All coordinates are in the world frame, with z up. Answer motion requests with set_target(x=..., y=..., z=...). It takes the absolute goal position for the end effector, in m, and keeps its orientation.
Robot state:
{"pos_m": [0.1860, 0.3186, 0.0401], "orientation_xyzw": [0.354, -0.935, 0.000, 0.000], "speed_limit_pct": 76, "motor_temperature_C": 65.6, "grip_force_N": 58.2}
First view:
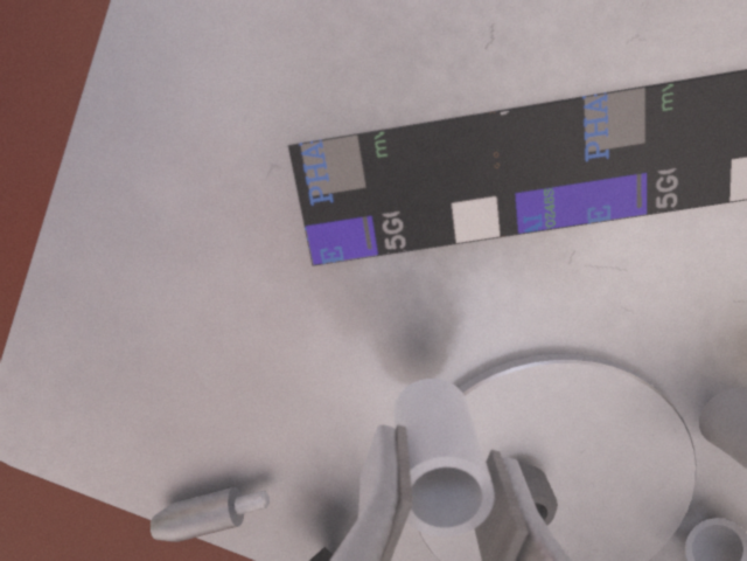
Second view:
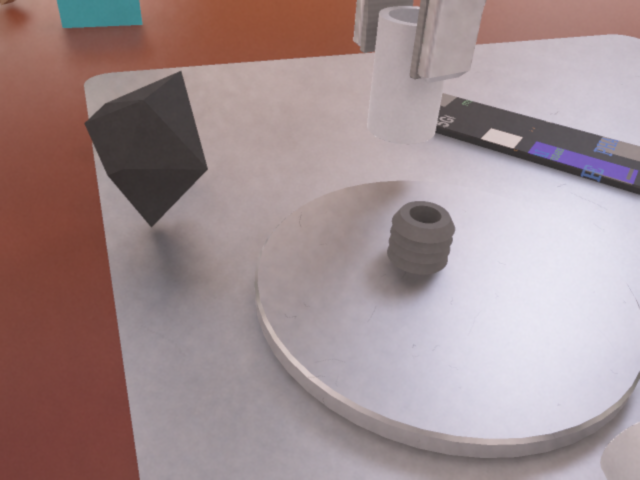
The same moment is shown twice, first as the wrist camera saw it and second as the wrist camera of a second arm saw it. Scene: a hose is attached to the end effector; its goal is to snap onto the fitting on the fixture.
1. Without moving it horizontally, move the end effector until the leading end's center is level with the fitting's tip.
set_target(x=0.1860, y=0.3186, z=0.0399)
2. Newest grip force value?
58.2 N
